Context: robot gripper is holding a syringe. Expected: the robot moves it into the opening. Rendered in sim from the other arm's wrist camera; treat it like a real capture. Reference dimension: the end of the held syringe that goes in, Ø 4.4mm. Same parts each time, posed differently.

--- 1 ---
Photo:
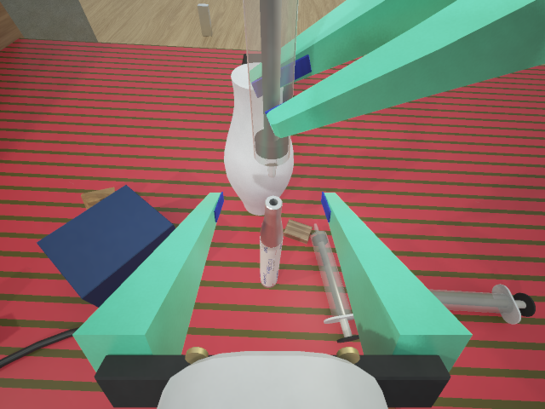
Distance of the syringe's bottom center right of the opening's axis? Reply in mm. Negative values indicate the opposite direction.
-1.6

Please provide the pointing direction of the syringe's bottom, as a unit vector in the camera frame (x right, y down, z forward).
[0.00, 0.66, 0.75]

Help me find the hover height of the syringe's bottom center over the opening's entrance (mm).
19.4

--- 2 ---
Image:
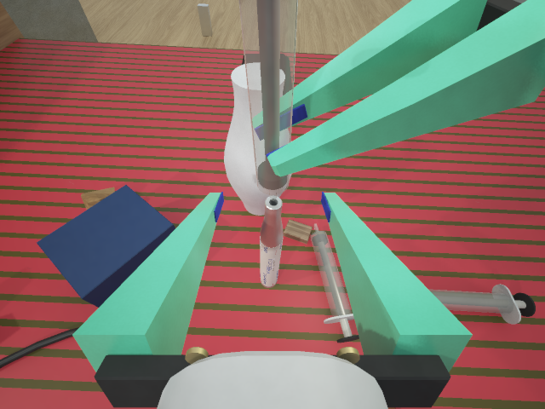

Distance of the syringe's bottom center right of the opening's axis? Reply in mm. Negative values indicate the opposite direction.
-0.3

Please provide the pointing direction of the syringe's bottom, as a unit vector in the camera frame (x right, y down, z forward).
[0.02, 0.60, 0.80]

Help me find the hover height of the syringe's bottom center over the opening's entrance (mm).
1.7

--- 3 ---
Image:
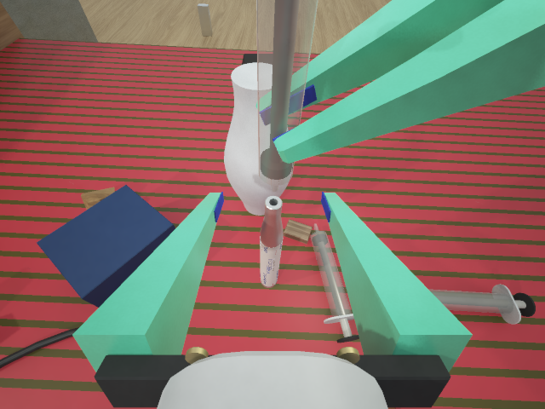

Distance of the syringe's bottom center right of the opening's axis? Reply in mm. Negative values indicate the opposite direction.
0.0

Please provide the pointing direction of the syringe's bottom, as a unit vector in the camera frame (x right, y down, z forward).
[-0.04, 0.59, 0.81]

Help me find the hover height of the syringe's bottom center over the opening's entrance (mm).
11.1

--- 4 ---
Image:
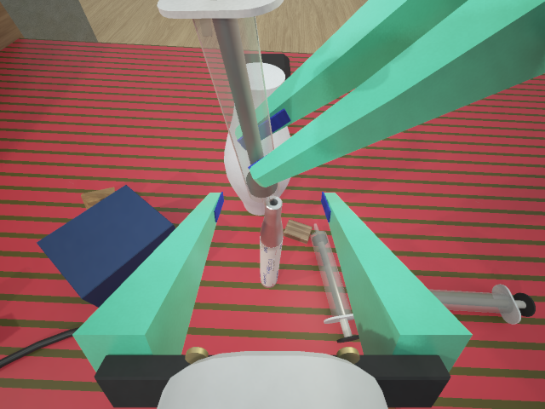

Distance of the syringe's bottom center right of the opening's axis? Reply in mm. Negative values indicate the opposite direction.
-3.6

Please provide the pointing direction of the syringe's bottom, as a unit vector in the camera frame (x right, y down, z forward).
[0.11, 0.55, 0.83]

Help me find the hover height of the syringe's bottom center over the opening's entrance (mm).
0.4

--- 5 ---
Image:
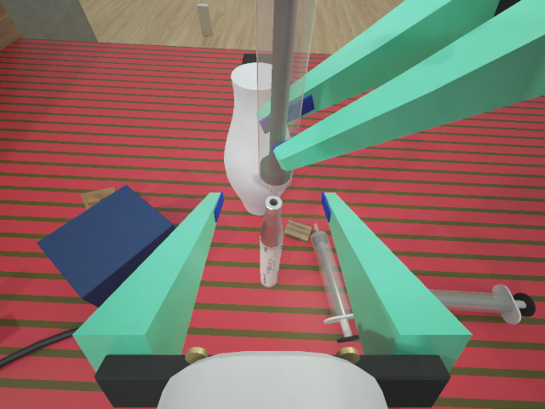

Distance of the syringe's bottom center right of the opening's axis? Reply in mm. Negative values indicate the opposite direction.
0.0

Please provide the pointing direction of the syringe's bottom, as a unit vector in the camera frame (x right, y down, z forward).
[-0.03, 0.59, 0.81]

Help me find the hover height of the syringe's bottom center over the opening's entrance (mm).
6.8

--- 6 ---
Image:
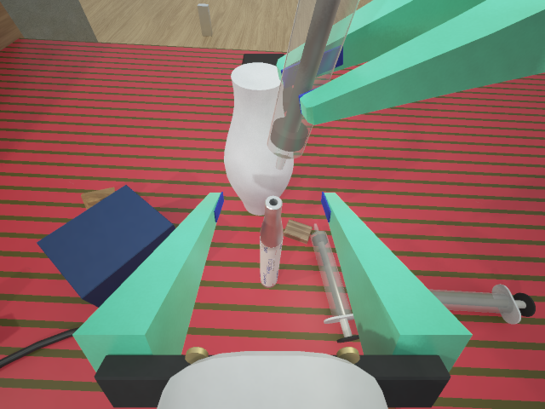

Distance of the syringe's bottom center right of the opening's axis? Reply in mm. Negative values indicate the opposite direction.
1.6

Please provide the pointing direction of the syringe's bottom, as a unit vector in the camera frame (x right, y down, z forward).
[-0.20, 0.62, 0.76]

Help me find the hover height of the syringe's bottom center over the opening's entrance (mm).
26.0

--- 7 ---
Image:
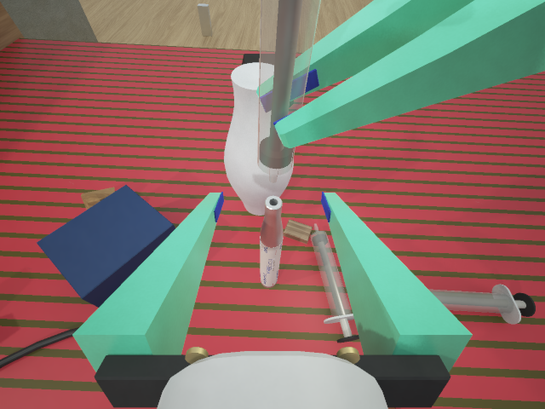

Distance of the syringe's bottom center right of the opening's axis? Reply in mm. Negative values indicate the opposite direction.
-0.9

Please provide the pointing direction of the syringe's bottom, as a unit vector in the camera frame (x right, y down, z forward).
[-0.06, 0.60, 0.80]

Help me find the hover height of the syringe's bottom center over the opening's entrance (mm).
16.4

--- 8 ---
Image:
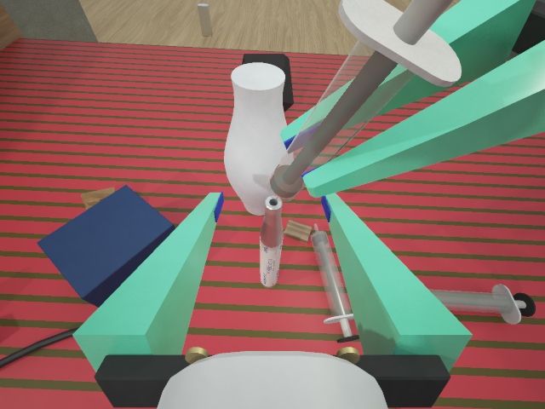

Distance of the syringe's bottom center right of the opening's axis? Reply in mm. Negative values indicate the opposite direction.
0.0

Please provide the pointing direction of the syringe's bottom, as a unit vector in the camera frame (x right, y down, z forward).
[-0.32, 0.37, 0.87]

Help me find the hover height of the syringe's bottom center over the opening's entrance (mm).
3.2
